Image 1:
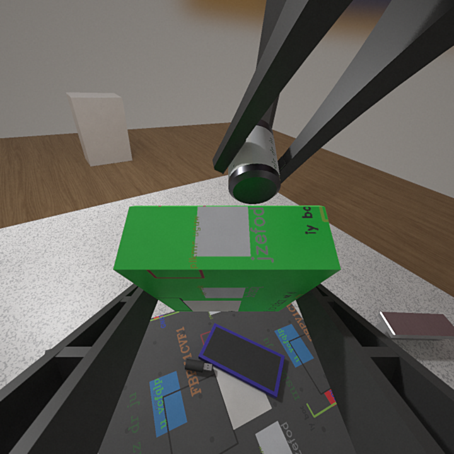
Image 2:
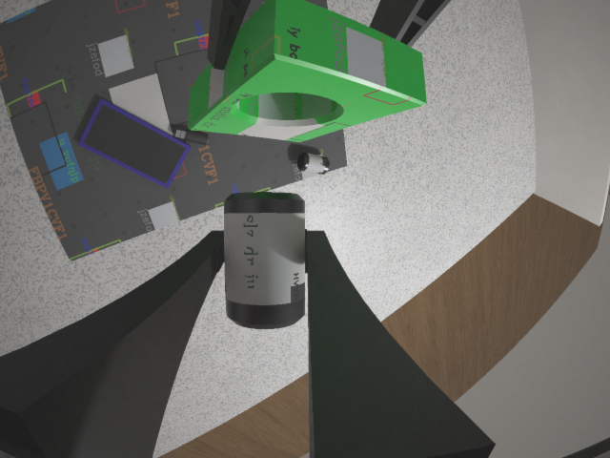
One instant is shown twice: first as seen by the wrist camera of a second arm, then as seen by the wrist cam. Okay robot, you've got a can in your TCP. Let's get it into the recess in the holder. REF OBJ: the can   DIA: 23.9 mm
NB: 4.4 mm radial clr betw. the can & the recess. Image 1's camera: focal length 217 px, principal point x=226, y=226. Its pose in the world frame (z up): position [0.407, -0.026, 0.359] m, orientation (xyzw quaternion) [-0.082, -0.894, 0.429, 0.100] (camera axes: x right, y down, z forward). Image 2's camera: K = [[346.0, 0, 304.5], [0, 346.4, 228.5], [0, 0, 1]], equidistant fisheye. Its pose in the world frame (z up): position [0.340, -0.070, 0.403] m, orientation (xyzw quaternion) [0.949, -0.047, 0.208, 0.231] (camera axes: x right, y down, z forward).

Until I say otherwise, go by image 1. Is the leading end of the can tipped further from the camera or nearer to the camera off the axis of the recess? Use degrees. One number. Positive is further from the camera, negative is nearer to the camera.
0.0
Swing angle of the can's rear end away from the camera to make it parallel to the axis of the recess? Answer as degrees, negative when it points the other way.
0.0
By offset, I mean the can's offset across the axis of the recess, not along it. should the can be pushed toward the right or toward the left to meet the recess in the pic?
toward the left
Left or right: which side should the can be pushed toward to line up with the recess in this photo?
left
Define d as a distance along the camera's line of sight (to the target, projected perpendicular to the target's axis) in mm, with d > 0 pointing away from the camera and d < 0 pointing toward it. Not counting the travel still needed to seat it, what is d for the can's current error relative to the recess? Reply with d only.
-2.1
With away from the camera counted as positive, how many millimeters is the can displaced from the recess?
-2.1 mm
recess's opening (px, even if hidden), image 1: x=234, y=250
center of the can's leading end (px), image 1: x=254, y=191
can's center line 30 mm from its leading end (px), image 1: x=251, y=145
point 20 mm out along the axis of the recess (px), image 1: x=233, y=209
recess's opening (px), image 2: x=287, y=112
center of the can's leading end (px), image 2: x=264, y=194
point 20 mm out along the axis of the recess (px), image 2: x=286, y=172
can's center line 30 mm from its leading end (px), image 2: x=265, y=295
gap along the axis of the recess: 27.5 mm
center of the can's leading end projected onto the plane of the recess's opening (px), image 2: x=265, y=105
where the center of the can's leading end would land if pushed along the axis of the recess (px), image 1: x=258, y=247
